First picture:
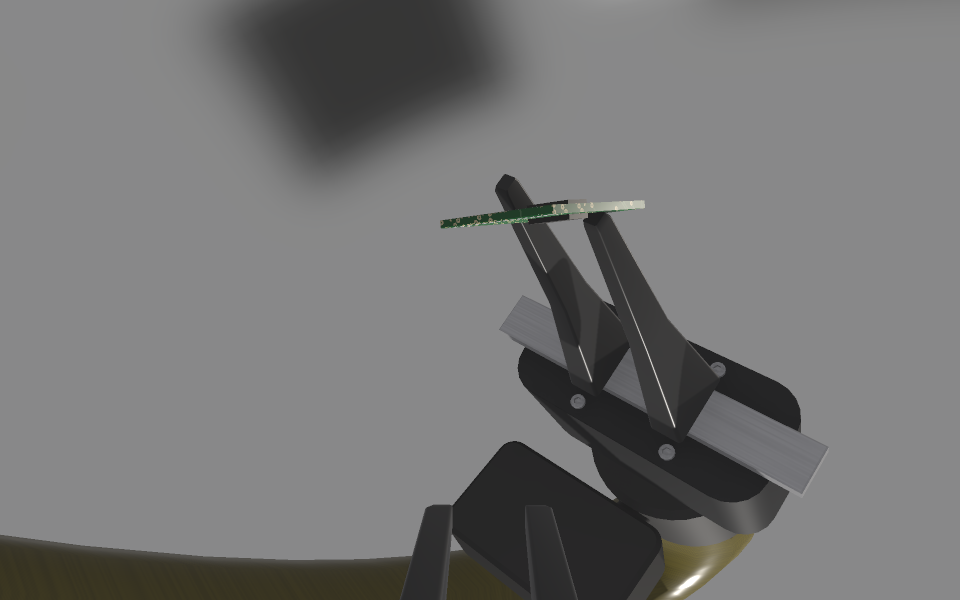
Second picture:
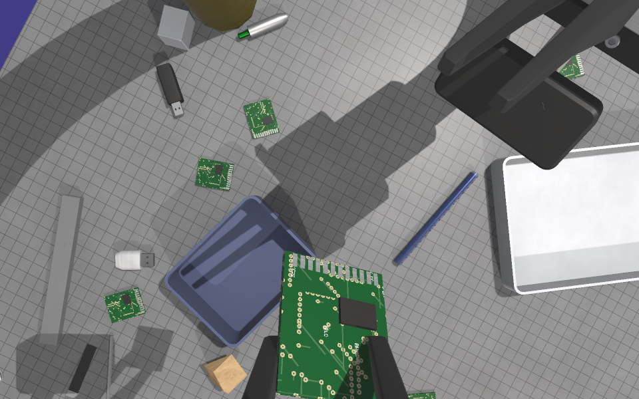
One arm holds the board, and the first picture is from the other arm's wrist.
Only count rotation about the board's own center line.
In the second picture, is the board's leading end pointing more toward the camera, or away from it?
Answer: Away
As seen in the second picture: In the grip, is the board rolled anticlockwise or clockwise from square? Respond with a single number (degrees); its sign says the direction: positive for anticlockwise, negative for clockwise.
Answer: -25
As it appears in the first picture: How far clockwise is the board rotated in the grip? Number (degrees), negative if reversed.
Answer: -25
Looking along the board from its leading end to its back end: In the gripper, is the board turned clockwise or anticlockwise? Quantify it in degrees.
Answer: 25° anticlockwise
